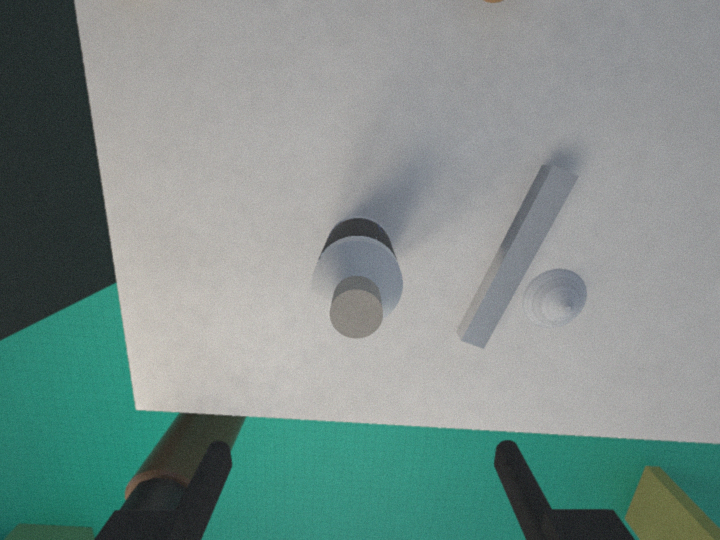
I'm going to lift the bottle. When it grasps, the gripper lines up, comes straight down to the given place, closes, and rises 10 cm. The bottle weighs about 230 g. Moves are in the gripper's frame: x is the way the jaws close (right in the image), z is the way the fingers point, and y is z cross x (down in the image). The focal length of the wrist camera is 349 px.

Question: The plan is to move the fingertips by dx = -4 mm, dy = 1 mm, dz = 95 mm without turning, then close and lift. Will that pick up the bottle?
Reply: No.

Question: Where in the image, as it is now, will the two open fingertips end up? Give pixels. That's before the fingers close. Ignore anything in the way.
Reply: (281, 328) and (430, 328)

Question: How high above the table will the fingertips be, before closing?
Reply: 124 mm
